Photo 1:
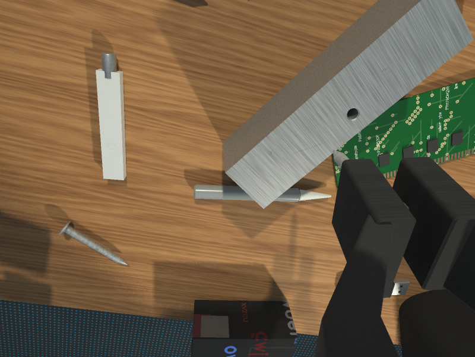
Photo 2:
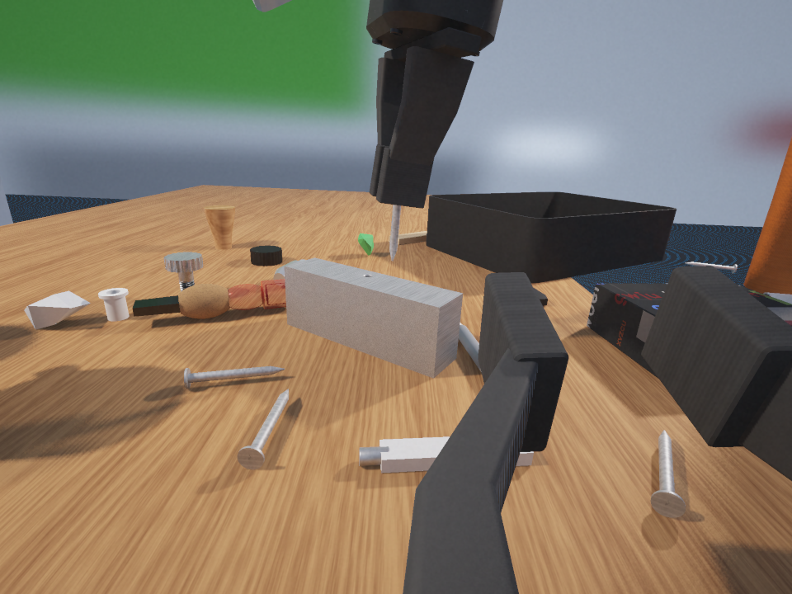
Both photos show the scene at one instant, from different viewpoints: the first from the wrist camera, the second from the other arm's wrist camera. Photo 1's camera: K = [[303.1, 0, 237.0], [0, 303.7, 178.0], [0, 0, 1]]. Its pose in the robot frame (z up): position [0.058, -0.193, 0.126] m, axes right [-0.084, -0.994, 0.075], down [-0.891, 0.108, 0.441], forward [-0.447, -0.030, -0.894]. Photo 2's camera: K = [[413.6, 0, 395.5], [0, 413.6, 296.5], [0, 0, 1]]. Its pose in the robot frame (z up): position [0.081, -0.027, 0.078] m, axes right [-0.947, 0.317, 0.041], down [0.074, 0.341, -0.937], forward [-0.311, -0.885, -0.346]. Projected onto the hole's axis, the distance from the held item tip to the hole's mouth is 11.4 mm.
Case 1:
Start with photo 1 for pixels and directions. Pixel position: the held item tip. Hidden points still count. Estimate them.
(333, 150)
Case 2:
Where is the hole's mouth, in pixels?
(353, 114)
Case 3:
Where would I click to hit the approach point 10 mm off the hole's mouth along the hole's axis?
(364, 120)
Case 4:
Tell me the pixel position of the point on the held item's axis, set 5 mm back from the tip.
(338, 156)
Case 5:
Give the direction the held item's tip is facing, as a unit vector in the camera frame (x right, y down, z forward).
[-0.08, -0.48, 0.87]
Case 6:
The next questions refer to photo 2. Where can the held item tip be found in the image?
(392, 261)
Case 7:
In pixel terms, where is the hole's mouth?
(368, 275)
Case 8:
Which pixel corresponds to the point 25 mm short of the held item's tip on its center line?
(396, 215)
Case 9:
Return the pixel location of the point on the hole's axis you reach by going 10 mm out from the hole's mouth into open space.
(368, 258)
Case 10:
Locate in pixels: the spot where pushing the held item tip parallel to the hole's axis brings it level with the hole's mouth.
(391, 280)
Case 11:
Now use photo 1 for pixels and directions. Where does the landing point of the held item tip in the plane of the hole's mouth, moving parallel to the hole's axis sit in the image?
(323, 141)
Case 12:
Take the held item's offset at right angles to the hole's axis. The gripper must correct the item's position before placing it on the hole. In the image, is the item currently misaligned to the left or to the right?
To the left
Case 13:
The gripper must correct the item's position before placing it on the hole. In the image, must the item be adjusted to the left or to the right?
To the right
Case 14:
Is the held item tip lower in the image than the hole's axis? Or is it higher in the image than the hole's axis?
lower
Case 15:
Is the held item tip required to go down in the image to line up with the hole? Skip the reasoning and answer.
no
